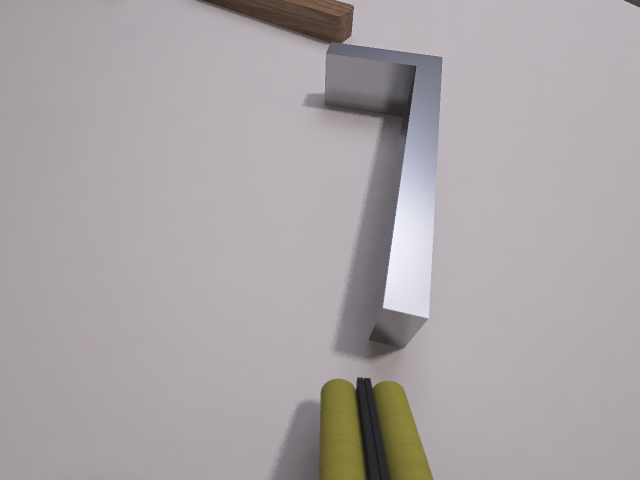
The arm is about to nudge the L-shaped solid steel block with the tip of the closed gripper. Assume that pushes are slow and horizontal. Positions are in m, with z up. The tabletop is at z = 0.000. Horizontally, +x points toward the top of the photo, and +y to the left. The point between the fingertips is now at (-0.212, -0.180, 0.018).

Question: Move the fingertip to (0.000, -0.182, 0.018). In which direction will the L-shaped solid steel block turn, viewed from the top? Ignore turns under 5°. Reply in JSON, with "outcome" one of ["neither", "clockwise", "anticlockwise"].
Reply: {"outcome": "clockwise"}
